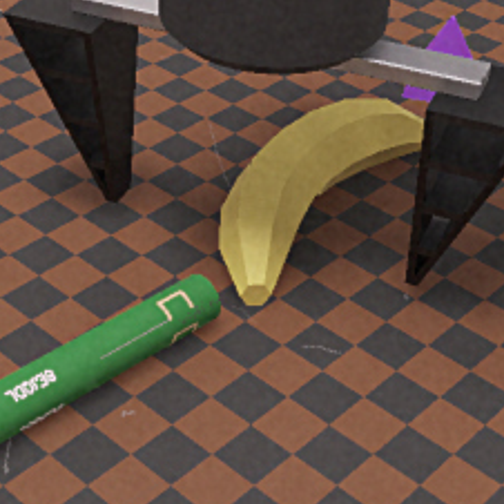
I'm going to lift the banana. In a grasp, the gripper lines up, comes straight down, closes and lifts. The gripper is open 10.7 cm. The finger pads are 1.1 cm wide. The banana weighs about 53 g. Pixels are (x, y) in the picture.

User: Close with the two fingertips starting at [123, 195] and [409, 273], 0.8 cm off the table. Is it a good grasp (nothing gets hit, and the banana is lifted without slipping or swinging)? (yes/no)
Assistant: yes
